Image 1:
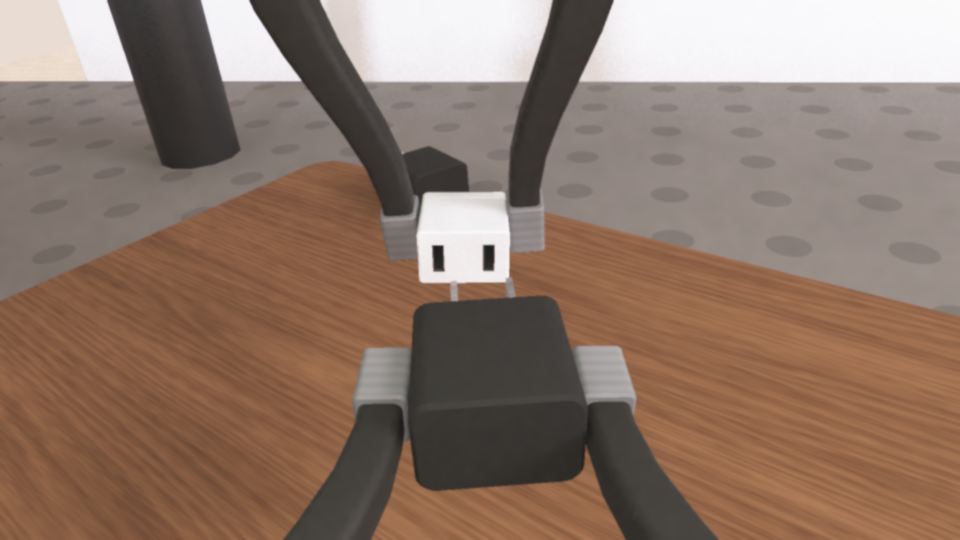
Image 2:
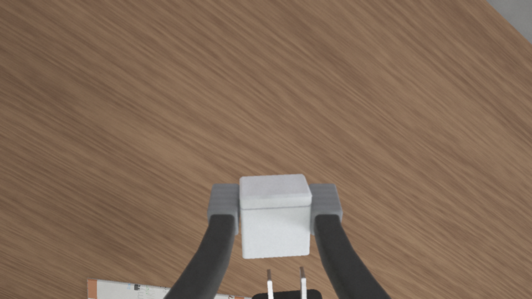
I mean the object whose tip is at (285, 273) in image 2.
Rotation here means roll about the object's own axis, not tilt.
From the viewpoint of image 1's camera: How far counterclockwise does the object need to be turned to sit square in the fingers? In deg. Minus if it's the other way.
-2

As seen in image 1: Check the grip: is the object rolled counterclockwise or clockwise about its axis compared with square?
counterclockwise
